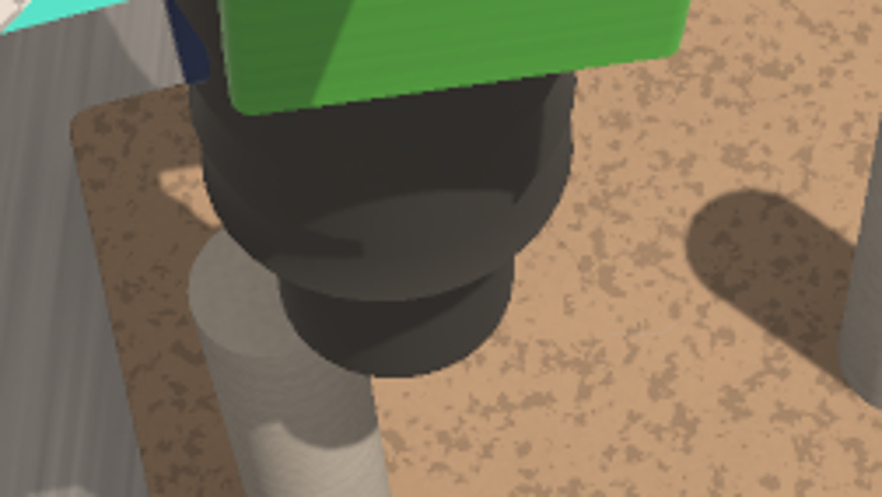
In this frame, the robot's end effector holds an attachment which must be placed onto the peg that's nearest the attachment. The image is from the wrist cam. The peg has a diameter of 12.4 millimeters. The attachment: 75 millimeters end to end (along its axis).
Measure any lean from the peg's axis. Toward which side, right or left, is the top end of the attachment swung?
right
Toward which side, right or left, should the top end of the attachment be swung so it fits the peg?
left
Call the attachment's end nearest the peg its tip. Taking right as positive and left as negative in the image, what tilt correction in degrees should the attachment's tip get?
2°
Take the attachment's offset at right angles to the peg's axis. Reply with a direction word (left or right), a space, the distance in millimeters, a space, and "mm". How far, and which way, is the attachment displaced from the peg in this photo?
right 9.1 mm
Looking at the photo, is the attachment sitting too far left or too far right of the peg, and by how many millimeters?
Too far right, 9.1 mm
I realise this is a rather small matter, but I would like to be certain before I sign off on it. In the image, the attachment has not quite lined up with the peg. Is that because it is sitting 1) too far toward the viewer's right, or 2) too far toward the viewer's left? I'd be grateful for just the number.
1
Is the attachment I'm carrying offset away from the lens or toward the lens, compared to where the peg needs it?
It's offset toward the lens.
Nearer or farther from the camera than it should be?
nearer
